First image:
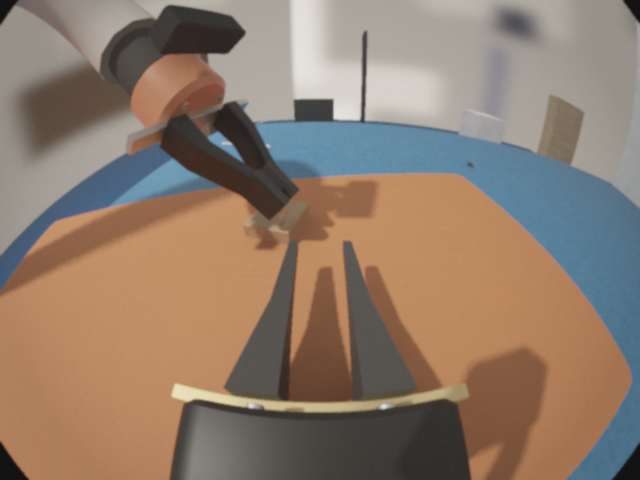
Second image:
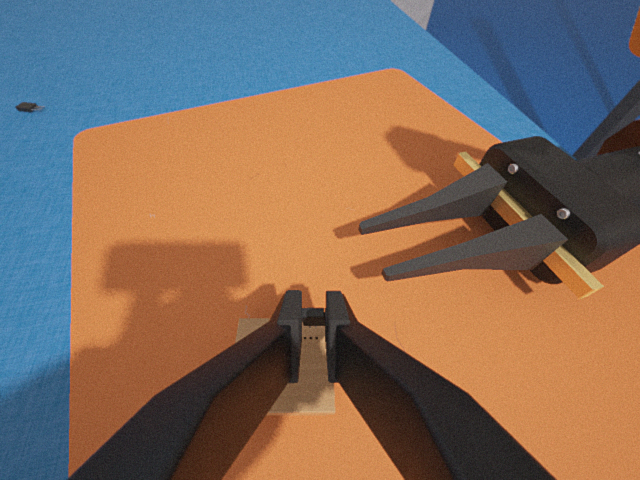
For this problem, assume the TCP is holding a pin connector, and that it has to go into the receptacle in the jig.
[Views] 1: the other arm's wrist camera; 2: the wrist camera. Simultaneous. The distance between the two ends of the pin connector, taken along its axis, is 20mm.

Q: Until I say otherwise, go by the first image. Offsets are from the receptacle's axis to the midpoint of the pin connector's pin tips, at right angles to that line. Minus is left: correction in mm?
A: -1 mm

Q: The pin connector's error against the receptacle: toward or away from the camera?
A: Toward

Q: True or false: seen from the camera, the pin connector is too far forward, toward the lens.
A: True
